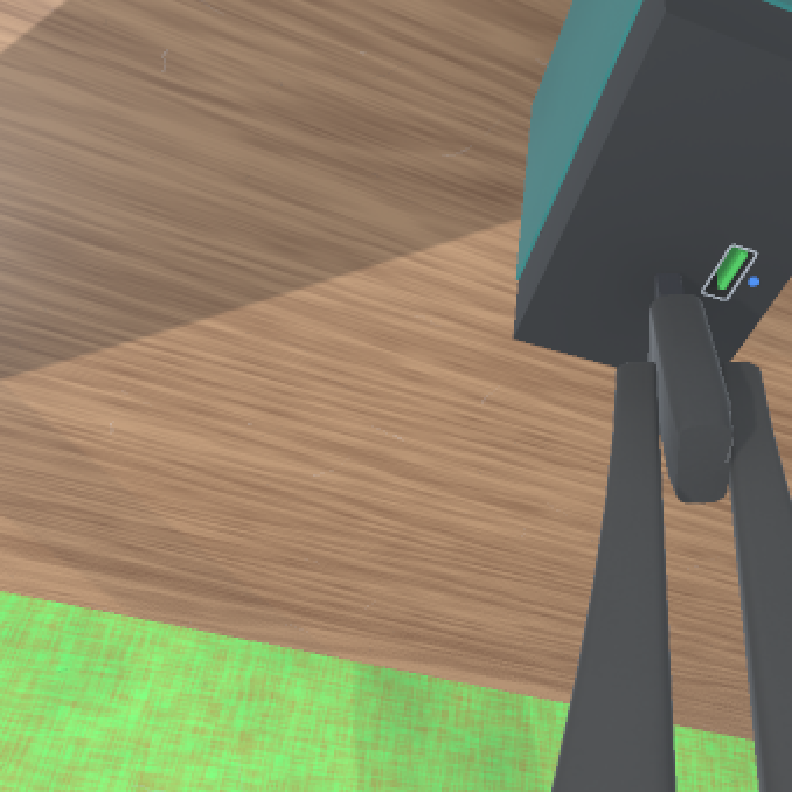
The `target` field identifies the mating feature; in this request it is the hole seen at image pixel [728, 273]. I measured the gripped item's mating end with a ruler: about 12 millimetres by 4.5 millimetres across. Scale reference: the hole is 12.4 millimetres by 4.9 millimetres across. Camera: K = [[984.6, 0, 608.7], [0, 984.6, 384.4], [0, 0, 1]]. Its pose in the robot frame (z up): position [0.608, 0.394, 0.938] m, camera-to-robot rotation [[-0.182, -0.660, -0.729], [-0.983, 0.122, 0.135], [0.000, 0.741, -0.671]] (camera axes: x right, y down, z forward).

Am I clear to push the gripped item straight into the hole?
No. Swing the gripped item's back end 6° left and 9° away from the camera, pivoting on its tip. Twist it 22° clockwise, as seen from its back end. Shift the gripped item 12.1 mm right and 3.1 mm towards the camera. Then slide it straight in.
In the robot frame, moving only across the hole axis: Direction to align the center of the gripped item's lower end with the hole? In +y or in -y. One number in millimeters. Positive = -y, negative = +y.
12.2
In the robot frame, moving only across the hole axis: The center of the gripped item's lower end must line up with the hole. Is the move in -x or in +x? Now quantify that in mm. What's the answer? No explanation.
2.5 mm +x
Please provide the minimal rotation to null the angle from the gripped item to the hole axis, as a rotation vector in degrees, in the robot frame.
[-6, -9, 0]
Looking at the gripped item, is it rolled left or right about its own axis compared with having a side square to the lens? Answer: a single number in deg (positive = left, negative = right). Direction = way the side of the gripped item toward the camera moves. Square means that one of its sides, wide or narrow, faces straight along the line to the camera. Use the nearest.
-12
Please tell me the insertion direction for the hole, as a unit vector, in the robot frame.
[0.00, 0.00, -1.00]
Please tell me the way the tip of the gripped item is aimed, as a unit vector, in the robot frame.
[-0.15, 0.11, -0.98]
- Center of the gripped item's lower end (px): (666, 299)
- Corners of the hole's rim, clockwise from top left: (732, 245), (756, 253), (725, 299), (702, 292)
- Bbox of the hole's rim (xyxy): [702, 245, 756, 299]
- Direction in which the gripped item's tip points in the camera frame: [-0.08, -0.61, 0.79]
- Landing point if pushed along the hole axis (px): (666, 291)
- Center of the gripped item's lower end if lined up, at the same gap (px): (729, 281)
